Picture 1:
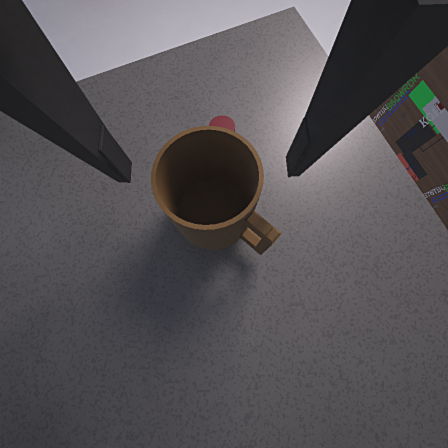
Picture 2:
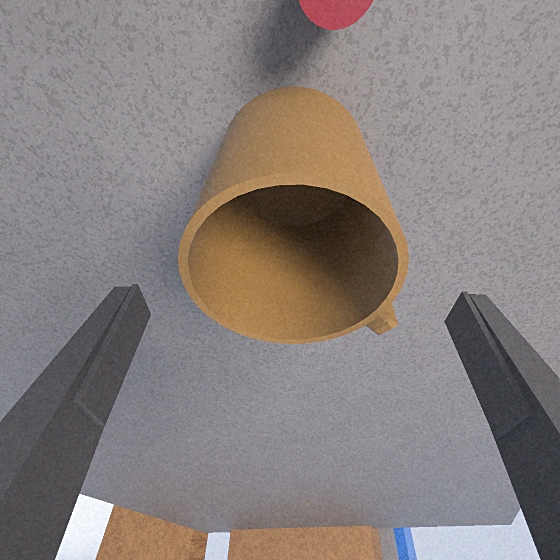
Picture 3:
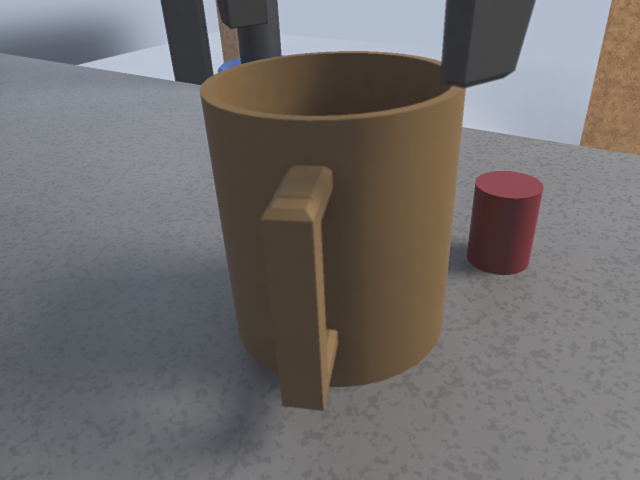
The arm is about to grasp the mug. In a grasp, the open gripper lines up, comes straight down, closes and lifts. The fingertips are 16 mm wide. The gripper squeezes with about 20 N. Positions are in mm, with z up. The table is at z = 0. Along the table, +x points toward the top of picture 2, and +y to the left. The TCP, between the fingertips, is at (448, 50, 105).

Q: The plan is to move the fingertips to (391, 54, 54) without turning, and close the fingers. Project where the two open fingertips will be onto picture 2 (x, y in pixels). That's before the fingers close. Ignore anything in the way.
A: (195, 299) and (377, 303)

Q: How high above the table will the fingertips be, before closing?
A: 54 mm

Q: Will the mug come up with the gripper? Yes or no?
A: No

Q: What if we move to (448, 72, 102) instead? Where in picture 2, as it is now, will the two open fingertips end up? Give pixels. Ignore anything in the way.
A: (89, 290) and (386, 297)

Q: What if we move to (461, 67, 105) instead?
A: (81, 271) and (412, 278)

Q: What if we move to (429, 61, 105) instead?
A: (130, 329) and (404, 336)
